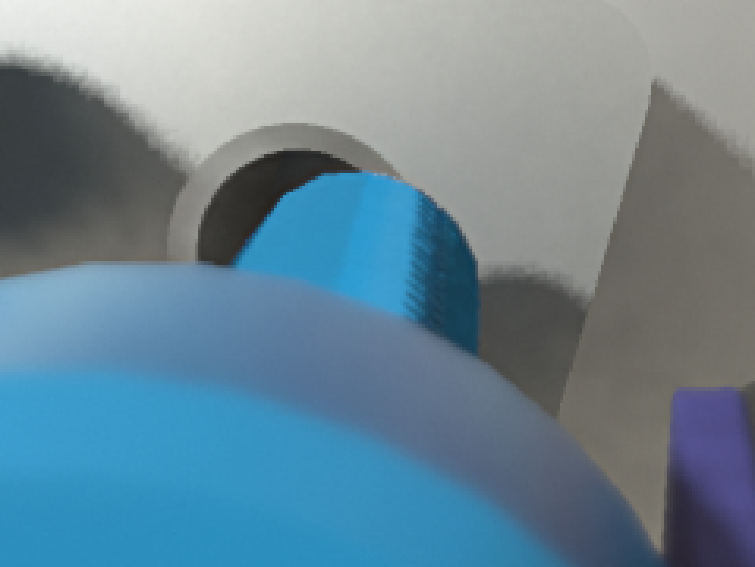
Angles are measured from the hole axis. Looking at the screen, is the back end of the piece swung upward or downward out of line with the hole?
downward

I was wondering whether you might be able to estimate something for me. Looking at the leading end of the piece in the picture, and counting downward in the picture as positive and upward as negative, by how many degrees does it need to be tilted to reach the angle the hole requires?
+3.4°

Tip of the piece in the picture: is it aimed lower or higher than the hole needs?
higher

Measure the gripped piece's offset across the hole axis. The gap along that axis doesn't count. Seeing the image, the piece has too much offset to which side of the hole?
The right
